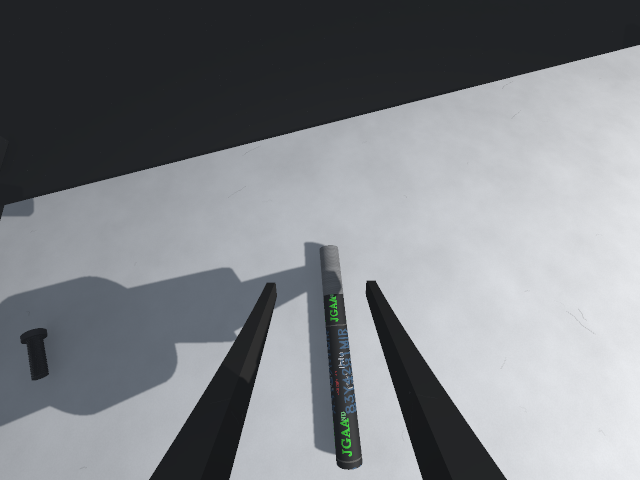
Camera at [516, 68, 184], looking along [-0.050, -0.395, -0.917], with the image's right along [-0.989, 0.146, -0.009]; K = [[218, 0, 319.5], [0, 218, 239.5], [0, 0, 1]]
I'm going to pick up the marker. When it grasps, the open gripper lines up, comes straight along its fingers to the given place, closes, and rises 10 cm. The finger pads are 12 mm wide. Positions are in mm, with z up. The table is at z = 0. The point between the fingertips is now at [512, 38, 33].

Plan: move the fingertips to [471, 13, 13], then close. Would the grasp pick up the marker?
No.

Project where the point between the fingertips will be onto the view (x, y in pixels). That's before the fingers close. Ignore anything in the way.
[365, 255]

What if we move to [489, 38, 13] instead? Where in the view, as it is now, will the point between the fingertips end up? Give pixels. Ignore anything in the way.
[351, 288]
